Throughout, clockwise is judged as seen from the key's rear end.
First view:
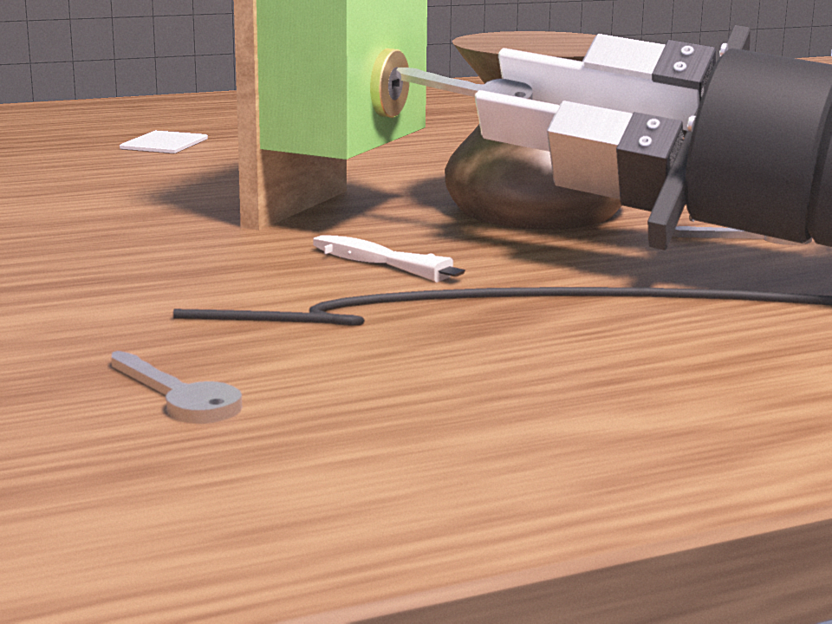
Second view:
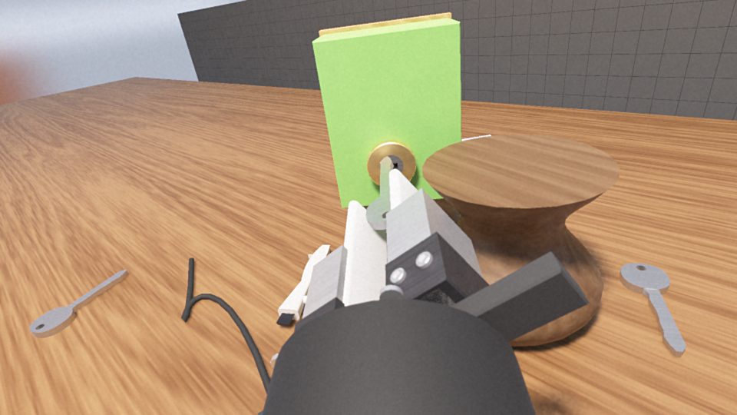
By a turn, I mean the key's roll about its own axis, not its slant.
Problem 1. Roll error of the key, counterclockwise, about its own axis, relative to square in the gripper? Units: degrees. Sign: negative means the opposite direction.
-17
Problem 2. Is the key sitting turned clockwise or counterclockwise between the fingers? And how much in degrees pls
Clockwise, 17°
